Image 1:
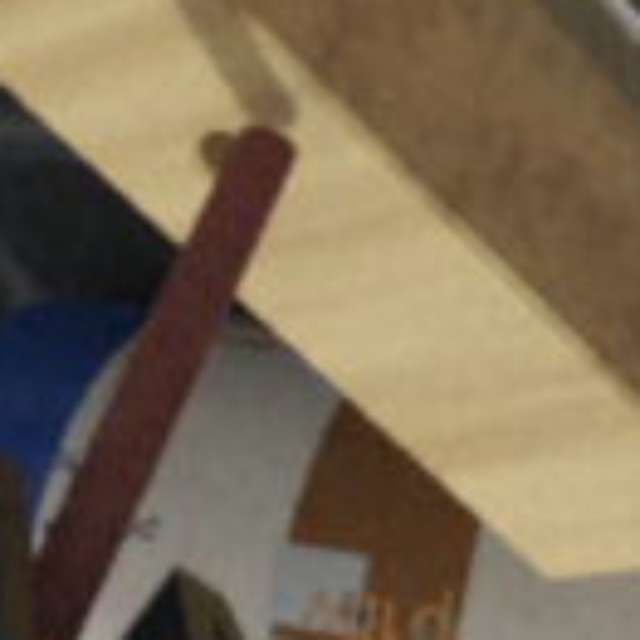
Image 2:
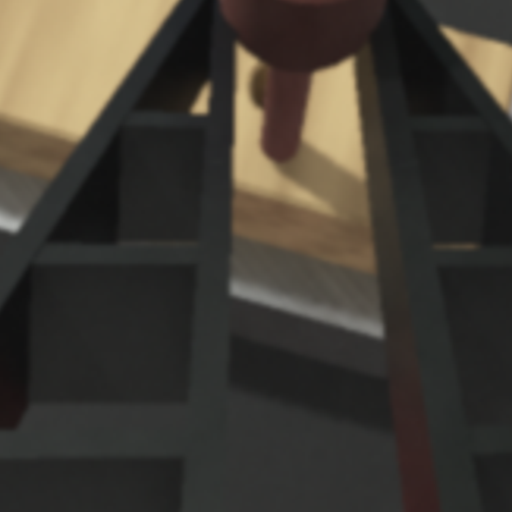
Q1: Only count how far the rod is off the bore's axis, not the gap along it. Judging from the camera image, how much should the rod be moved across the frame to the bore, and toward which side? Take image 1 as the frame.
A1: 1.4 mm toward the left

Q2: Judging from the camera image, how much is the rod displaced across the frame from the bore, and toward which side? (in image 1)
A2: 1.4 mm toward the right

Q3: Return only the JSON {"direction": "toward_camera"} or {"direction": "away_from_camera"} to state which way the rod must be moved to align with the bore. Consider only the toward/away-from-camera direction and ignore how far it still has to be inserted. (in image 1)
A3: {"direction": "away_from_camera"}

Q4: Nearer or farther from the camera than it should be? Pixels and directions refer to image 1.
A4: nearer

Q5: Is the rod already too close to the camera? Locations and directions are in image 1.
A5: Yes
